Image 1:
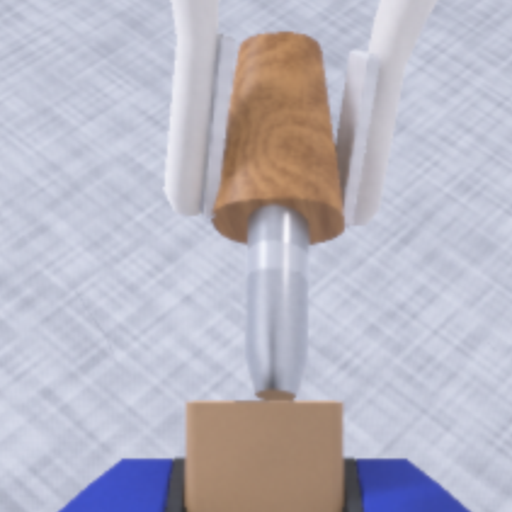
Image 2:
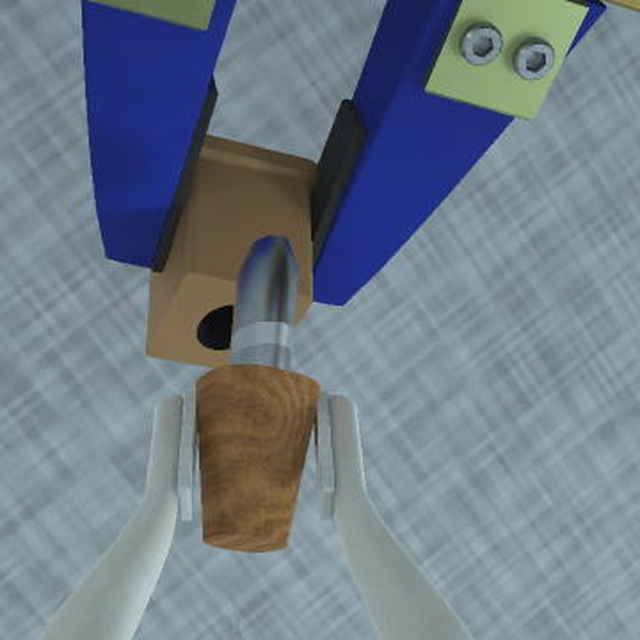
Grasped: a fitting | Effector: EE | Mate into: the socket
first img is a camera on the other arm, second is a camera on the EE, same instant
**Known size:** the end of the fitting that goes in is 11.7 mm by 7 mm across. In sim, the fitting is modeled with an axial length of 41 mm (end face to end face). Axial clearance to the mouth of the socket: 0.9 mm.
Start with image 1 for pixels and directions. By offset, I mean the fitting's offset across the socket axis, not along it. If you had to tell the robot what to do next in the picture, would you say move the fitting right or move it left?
I'd say move it left.

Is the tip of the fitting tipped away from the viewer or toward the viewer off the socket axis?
Toward

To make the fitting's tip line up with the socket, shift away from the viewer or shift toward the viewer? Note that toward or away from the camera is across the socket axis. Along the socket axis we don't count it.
Away

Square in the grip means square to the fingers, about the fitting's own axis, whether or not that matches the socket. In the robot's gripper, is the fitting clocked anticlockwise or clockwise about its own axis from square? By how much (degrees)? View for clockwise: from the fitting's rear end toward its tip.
Clockwise, 27.2 deg

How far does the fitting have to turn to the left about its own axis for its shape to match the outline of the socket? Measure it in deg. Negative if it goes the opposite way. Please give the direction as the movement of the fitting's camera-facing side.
-8.0

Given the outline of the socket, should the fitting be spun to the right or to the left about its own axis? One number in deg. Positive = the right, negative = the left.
8.0

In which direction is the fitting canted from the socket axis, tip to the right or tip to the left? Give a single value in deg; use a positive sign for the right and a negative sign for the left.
-0.9

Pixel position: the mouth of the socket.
(264, 401)

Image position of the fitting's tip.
(276, 395)

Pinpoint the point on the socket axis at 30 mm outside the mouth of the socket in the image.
(264, 175)

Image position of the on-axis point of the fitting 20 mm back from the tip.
(278, 224)

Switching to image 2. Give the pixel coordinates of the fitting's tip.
(269, 247)

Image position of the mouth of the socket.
(226, 328)

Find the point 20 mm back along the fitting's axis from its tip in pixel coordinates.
(257, 386)

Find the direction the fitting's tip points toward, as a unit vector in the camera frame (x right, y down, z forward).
[0.08, -0.95, 0.30]

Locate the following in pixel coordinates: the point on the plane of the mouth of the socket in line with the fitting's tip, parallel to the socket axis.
(269, 241)

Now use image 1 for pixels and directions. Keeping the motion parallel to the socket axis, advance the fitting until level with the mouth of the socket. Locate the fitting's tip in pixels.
(275, 403)
